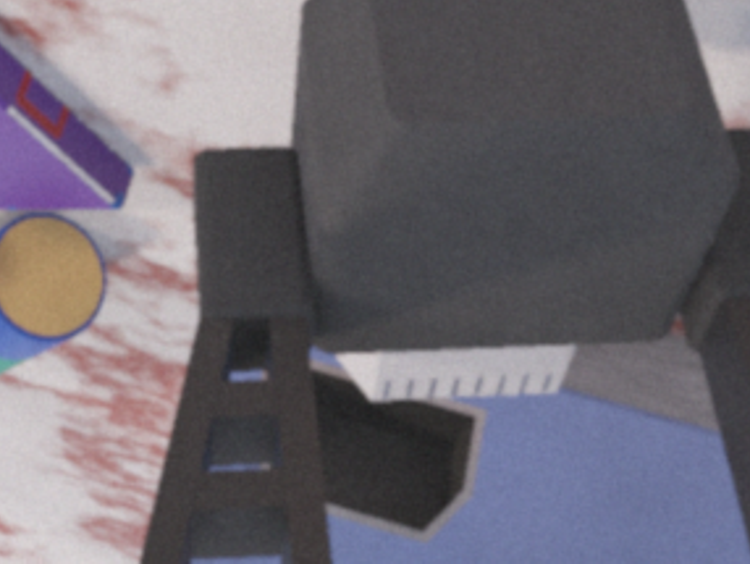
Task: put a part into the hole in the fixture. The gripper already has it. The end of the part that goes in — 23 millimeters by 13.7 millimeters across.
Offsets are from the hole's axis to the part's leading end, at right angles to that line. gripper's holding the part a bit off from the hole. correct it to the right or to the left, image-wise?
to the left

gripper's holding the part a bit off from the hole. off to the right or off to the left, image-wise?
to the right

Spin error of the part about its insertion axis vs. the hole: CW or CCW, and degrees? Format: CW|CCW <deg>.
CCW 17.4

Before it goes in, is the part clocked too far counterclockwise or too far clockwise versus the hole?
counterclockwise

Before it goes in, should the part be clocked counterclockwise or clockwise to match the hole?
clockwise

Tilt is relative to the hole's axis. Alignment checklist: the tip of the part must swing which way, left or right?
left

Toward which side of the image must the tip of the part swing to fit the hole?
Left

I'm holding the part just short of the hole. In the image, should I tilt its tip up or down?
Up
